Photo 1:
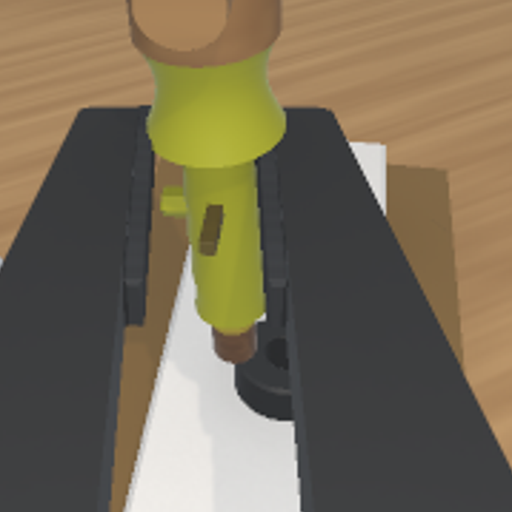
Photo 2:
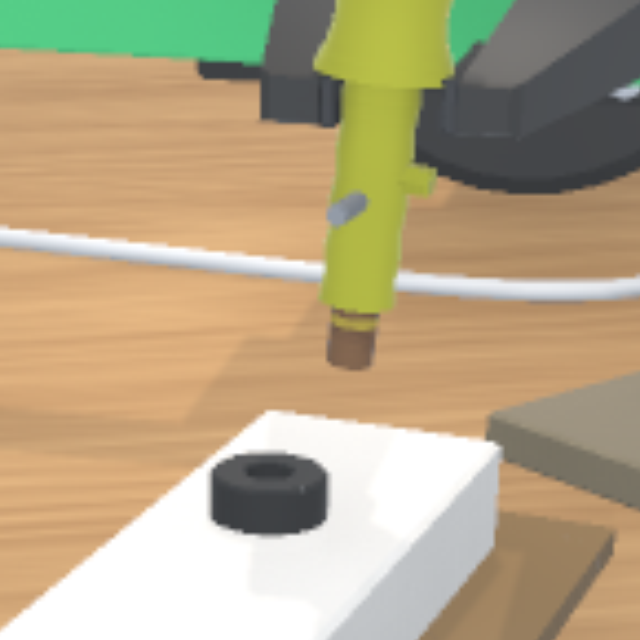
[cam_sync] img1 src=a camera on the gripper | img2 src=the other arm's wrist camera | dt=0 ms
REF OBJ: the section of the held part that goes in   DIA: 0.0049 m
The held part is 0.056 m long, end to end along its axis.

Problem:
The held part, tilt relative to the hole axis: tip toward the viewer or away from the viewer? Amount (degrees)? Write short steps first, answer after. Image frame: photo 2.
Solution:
If it were straight, the held part would be seen about 73° from end-on
It's seen about 72° from end-on
Its top leans 73 - 72 = 1° toward the viewer, so its tip points away from the viewer
So: Away, 1 degree
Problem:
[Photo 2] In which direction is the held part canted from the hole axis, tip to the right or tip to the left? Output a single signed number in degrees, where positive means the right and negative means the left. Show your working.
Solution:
Tip at (349, 362)
30 mm back along its center line: (385, 65)
If it were straight, that would be at (361, 62)
The difference has a component of 24.3 px to the right
At about 10.39 px/mm, that's 24.3 / 10.39 = 2.3 mm
Its top leans asin(2.3 / 30) = 4° that way, so its tip points to the left
So: -4
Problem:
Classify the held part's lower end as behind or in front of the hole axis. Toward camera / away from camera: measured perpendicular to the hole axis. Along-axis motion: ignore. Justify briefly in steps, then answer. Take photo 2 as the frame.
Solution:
Photo 2: tip at (349, 362), hole at (269, 470)
Photo 1: tip at (235, 347), hole at (285, 351)
Let g be the gap along the axis, d the offset away from photo 2's camera, and s the offset to the right in photo 2
s ≈ 7.7 mm
In photo 2 it looks 11.1 mm out along the axis: 0.94 g + 0.34 d - 0.01 s = 11.1
In photo 1 it looks 0.1 mm out along the axis: 0.7 g - 0.69 d - 0.2 s = 0.1
Solving: g = 9.3 mm, d = 7.1 mm
So: Behind
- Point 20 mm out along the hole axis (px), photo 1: (290, 219)
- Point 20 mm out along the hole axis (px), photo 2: (274, 276)
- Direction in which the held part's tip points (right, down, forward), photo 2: [-0.09, 0.89, 0.45]
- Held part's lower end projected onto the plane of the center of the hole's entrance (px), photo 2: (345, 449)
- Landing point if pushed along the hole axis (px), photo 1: (234, 408)
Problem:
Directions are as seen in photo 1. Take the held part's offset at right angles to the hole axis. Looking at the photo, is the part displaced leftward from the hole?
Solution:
Yes
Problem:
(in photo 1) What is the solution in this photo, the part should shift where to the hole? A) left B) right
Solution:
B
